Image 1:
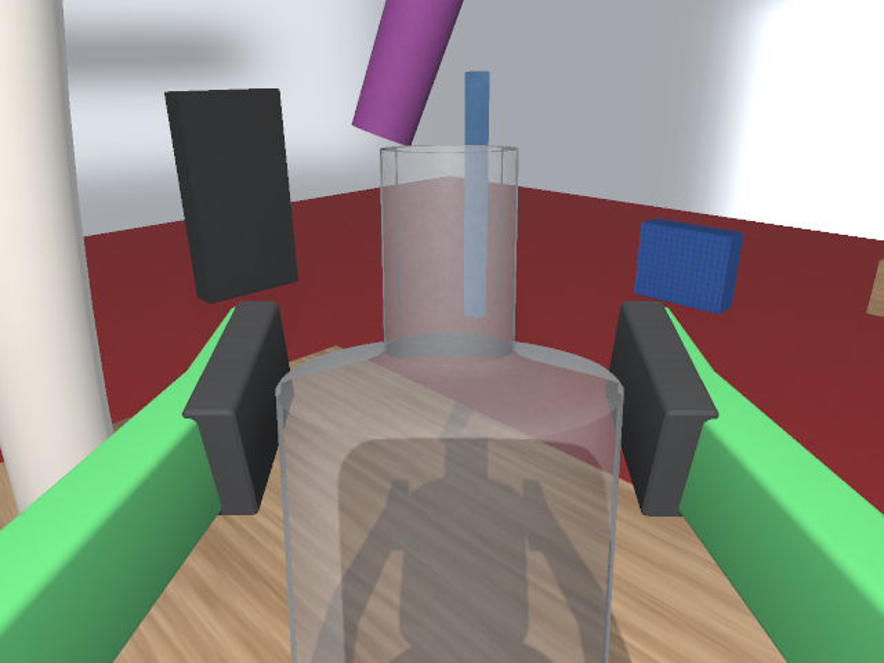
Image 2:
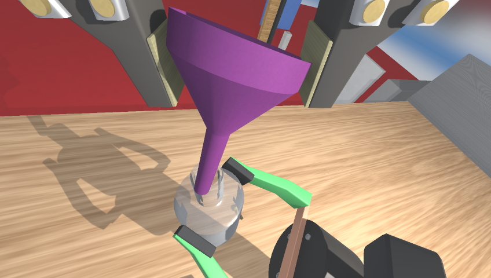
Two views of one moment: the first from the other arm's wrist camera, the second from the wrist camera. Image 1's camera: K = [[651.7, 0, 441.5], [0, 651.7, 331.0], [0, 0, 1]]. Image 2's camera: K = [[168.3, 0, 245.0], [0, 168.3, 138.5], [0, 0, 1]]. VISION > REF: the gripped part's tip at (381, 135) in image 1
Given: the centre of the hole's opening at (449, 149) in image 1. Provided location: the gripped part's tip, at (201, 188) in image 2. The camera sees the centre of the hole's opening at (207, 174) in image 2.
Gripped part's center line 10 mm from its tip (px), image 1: (402, 69)
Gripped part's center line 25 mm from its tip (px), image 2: (210, 158)
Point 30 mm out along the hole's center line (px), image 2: (203, 147)
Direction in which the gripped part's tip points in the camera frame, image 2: [-0.32, 0.79, 0.52]
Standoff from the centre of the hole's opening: 2 mm
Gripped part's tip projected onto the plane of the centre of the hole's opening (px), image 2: (202, 189)
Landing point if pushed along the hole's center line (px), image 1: (381, 148)

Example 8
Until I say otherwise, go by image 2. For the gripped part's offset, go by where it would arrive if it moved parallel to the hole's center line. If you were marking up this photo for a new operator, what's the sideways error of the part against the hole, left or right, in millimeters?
Left, 5 mm

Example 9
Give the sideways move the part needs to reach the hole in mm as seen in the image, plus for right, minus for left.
+5 mm

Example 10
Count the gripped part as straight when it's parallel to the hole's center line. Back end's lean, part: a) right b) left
a

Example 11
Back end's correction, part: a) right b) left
b

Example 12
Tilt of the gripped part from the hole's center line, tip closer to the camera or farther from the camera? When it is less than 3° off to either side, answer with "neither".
Closer

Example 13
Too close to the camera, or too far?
Too close.

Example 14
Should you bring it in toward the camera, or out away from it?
Out away from it
